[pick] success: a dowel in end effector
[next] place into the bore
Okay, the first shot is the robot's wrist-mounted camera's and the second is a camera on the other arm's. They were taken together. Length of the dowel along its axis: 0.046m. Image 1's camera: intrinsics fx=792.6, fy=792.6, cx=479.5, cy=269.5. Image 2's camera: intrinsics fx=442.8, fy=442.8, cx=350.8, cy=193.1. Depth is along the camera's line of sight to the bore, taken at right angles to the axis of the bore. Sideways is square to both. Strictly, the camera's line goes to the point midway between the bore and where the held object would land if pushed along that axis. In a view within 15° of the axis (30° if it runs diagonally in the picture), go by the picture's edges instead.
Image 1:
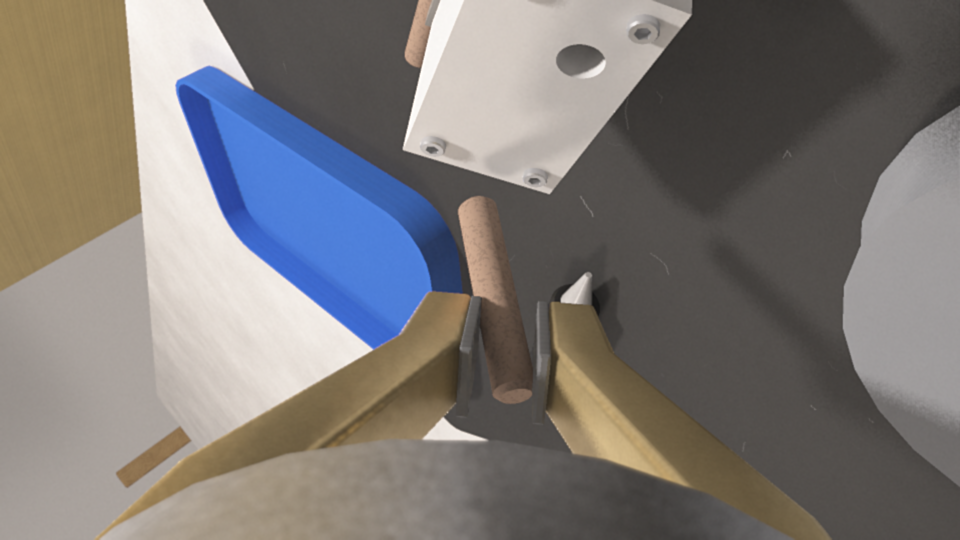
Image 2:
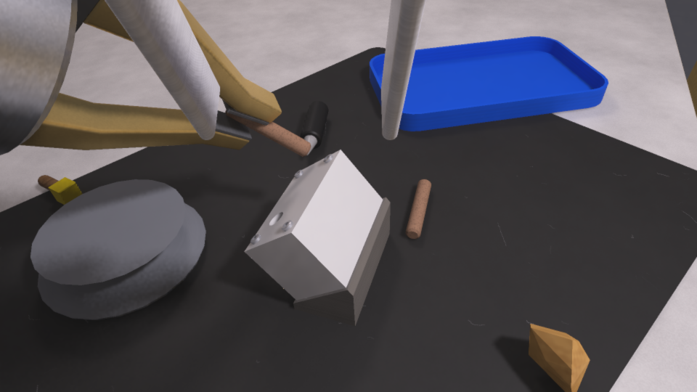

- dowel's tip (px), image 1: [476, 205]
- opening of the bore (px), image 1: [580, 61]
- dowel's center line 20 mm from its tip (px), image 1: [492, 280]
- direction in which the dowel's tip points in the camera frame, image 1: [-0.16, -0.81, 0.56]
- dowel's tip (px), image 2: [308, 150]
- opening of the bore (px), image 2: [276, 218]
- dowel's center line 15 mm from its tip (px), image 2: [283, 137]
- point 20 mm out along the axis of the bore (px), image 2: [246, 188]
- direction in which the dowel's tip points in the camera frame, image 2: [0.83, 0.44, 0.34]
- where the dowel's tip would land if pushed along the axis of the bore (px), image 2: [317, 161]
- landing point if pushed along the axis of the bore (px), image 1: [481, 176]
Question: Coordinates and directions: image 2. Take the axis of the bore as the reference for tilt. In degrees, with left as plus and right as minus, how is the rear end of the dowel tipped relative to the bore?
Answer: +19°
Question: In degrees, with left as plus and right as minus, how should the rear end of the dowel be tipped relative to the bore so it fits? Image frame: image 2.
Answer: -19°
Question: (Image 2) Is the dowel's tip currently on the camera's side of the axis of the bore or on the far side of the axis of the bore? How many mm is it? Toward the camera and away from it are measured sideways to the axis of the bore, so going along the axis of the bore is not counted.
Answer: 26.7 mm to the far side
